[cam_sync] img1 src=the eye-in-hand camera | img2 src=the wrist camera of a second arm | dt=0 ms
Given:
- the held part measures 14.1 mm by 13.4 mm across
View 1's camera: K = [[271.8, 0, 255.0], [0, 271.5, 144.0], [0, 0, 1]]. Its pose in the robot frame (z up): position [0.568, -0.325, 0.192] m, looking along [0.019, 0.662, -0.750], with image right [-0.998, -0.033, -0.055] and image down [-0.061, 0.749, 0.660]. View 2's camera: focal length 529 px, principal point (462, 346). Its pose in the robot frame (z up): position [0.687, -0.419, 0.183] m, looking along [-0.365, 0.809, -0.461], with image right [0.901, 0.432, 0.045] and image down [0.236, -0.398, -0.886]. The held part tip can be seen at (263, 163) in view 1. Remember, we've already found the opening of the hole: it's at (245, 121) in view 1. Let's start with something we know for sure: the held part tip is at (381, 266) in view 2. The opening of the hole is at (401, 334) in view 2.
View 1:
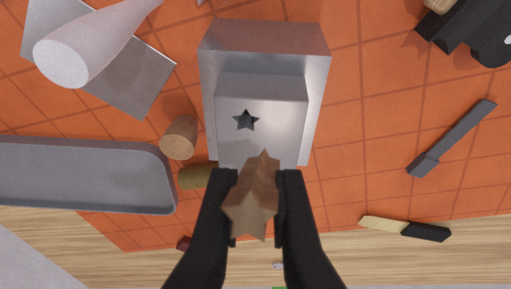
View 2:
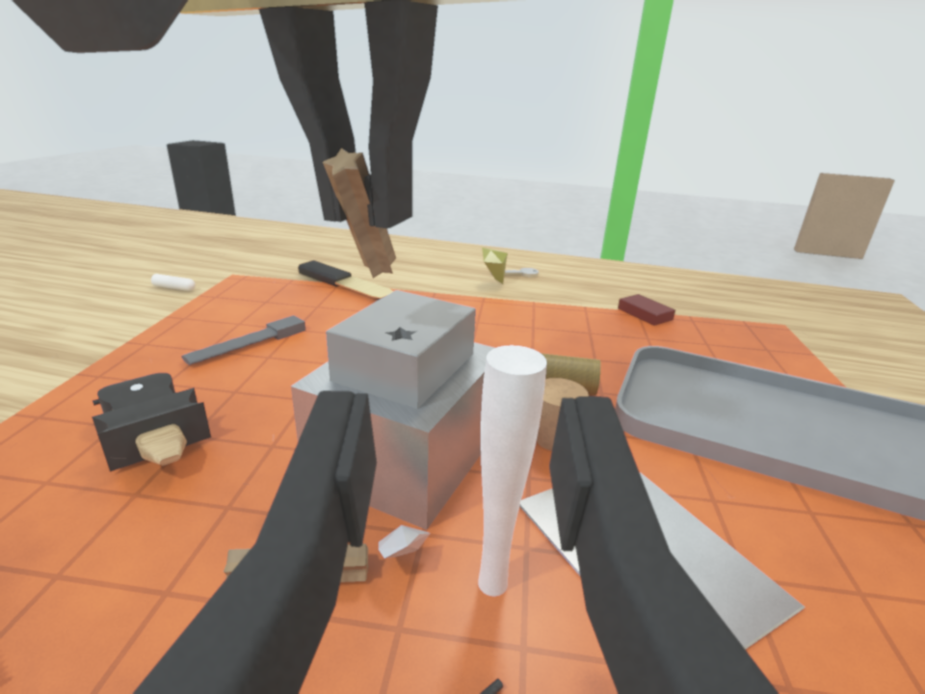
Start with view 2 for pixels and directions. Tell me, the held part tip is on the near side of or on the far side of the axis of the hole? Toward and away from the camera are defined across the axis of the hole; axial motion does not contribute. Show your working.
View 2: tip at (381, 266), hole at (401, 334)
View 1: tip at (263, 163), hole at (245, 121)
Let g be the gap along the axis, d the offset away from view 2's camera, and s the offset to the right in view 2
s ≈ -7.9 mm
In view 2 it looks 28.6 mm out along the axis: 0.9 g + 0.44 d + 0.01 s = 28.6
In view 1 it looks 10.3 mm across the axis (right is positive): 0.62 d - 0.78 s = 10.3
Solving: g = 28.6 mm, d = 6.7 mm
Answer: Far side
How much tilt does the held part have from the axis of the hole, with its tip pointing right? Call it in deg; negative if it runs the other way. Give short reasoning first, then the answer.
Tip at (381, 266)
50 mm back along its center line: (346, 168)
If it were straight, that would be at (378, 140)
The difference has a component of 29.9 px left
At about 2.82 px/mm, that's 29.9 / 2.82 = 10.6 mm
Its back end leans asin(10.6 / 50) = 12° that way, so its tip points right
Answer: 12
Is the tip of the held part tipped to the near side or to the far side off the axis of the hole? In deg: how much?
Far side, 28 degrees
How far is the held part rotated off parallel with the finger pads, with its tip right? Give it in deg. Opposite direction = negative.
-6
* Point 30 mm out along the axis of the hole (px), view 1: (240, 162)
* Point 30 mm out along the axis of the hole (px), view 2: (400, 268)
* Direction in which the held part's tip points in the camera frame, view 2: [0.11, 0.55, 0.83]
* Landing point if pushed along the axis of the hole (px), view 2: (383, 328)
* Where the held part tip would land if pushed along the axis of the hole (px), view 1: (265, 124)
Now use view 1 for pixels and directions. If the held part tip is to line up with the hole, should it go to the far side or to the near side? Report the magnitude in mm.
Near side, 0.9 mm
